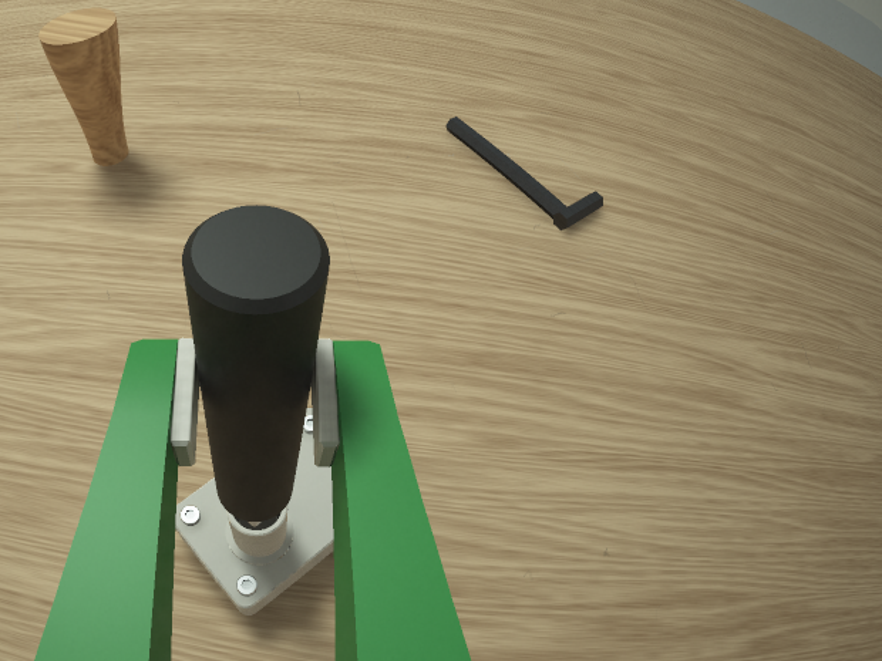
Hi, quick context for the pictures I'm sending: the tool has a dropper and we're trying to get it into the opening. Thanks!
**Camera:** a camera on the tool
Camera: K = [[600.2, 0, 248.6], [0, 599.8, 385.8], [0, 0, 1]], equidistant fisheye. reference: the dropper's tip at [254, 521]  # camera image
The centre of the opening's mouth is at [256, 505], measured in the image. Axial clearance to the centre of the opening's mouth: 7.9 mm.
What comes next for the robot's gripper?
Tilt the dropper's top 2° to the left, pivoting on its bottom. Shift the dropper 1.0 mm to the right and 6.2 mm further from the camera. Then guide it straight in.
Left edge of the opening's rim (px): [231, 508]
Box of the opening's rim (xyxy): [231, 482, 282, 530]
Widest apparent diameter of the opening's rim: 51 px
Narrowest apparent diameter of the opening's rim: 48 px
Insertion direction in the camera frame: [0.04, 0.48, 0.88]
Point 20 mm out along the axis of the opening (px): [253, 478]
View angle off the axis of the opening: 17°
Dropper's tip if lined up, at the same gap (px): [255, 495]
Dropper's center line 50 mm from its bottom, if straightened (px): [243, 432]
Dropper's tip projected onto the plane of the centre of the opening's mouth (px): [255, 530]
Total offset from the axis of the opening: 6.3 mm
